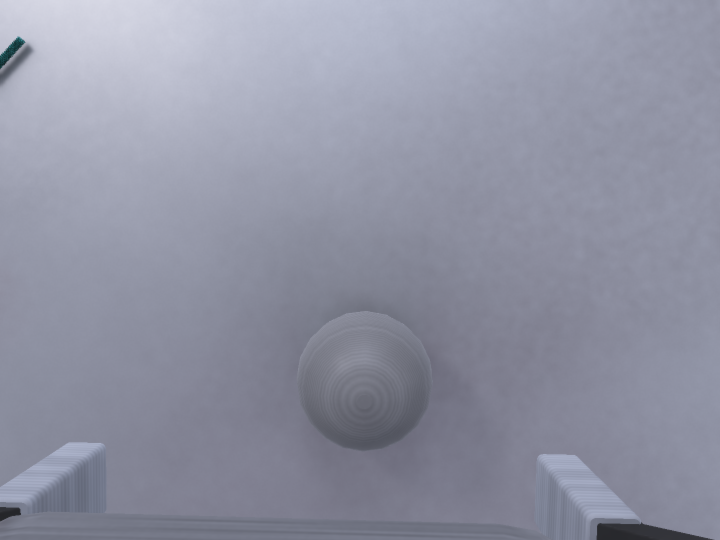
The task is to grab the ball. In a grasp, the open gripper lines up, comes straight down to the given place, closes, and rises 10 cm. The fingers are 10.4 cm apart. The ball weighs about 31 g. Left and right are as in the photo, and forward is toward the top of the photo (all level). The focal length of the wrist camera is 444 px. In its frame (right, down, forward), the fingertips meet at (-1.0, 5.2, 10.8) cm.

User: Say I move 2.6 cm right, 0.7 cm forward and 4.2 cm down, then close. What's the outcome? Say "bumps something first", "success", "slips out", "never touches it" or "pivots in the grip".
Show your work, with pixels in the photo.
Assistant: Open fingertips: (256, 392) and (565, 400)
Their height above the table: 2.7 cm
Way in: clear.
The fingers overlap it by 1.9 cm from their tips.
Width at the pads: 4.5 cm
Once gripped, the pads press on it about 10° from head-on.
Weight: about 31 g
Center of mass: (364, 378), 0.4 cm horizontally from the middle of where it's gripped
The pads can hold that.
Answer: success
